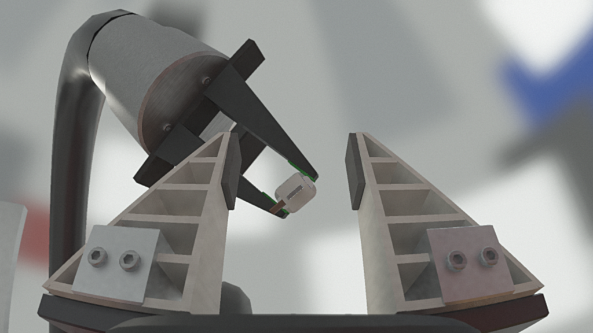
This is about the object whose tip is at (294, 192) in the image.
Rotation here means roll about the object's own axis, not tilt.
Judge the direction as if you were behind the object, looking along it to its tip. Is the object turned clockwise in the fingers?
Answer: no

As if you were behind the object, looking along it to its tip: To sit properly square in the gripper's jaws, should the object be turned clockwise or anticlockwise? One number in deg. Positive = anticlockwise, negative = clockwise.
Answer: -11

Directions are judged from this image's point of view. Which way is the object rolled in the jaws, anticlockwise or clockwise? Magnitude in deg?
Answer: clockwise, 11°
